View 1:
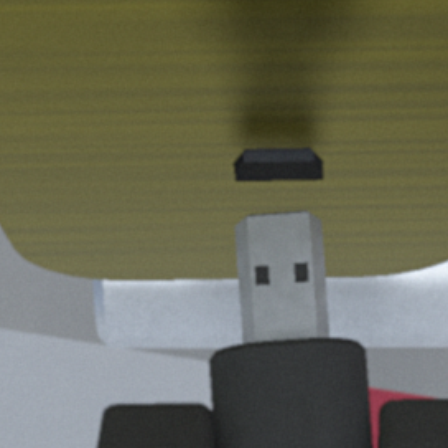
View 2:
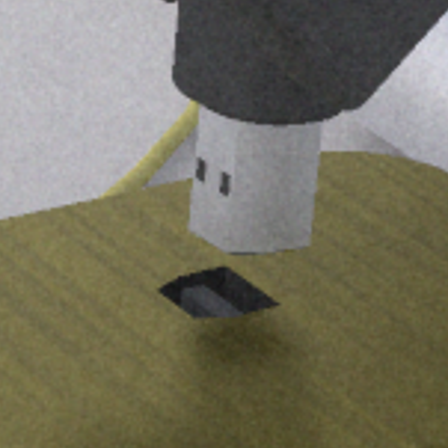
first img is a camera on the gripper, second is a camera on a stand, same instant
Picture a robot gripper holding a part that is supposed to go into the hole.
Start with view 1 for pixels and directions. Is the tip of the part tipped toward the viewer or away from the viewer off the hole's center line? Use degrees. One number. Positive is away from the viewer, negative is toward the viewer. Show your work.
If it were straight, the part would be seen about 69° from end-on
It's seen about 74° from end-on
Its tail end leans 74 - 69 = 5° away from the viewer, so its tip points toward the viewer
=> -5

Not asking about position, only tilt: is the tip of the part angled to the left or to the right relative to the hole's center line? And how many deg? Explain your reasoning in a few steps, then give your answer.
Tip at [278, 223]
10 mm back along its center line: [285, 329]
If it were straight, that would be at [279, 327]
The difference has a component of 6.0 px to the right
At about 10.9 px/mm, that's 6.0 / 10.9 = 0.6 mm
Its tail end leans asin(0.6 / 10) = 3° that way, so its tip points to the left
=> left, 3 degrees

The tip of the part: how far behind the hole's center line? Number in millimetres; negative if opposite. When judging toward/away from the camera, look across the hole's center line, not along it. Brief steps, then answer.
View 1: tip at [278, 223], hole at [278, 165]
View 2: tip at [244, 238], hole at [214, 294]
Let g be the gap along the axis, d the offset away from view 1's camera, and s the offset to the right in view 1
s ≈ -0.1 mm
In view 1 it looks 5.2 mm out along the axis: 0.92 g + 0.39 d = 5.2
In view 2 it looks 2.2 mm across the axis (right is positive): 0.83 d - 0.55 s = 2.2
Solving: g = 4.6 mm, d = 2.6 mm
=> +2.6
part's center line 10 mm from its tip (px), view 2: [256, 121]
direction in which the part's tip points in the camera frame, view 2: [-0.12, 0.95, 0.30]
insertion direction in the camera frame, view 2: [-0.09, 0.92, 0.39]
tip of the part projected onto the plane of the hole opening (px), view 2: [241, 288]
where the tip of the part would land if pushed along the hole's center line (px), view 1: [277, 176]

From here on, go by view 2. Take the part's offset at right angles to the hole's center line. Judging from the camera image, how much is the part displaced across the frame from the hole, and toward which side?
2.2 mm toward the right

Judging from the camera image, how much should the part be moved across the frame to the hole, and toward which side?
2.2 mm toward the left

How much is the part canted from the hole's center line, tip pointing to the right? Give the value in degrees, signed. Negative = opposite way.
-2

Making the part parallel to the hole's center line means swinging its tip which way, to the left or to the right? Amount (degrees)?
right, 2 degrees
